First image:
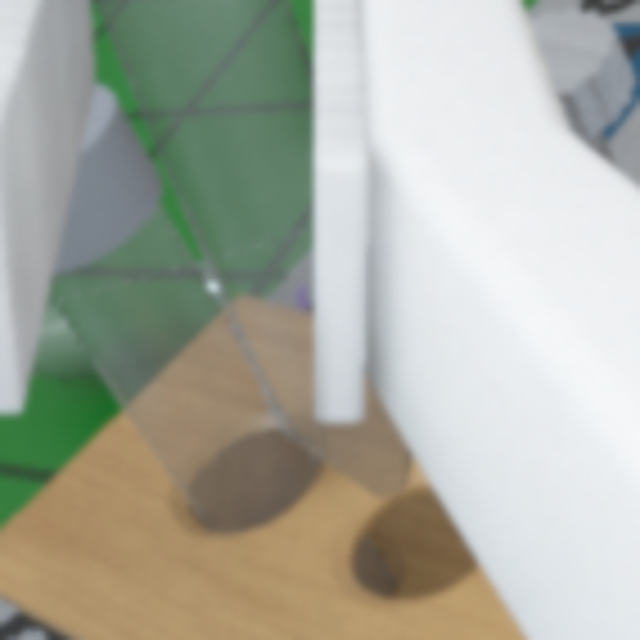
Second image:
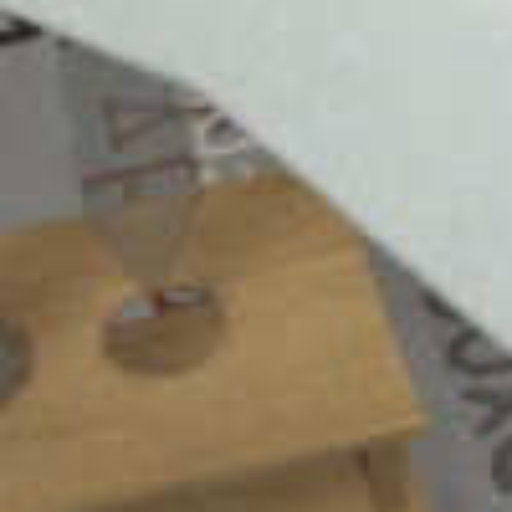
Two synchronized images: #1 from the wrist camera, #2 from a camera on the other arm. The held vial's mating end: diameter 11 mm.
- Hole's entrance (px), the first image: (420, 532)
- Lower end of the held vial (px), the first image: (389, 484)
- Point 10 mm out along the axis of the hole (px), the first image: (367, 447)
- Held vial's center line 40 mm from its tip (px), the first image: (208, 41)
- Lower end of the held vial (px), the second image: (150, 280)
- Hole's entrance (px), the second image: (163, 324)
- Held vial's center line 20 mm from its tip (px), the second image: (128, 96)
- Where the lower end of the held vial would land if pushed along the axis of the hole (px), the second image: (161, 324)
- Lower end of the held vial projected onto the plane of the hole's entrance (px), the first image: (418, 532)

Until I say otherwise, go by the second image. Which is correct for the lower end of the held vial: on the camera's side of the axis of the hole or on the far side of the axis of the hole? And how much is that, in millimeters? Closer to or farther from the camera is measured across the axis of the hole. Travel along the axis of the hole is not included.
0 mm

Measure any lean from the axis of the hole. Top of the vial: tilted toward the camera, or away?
Away
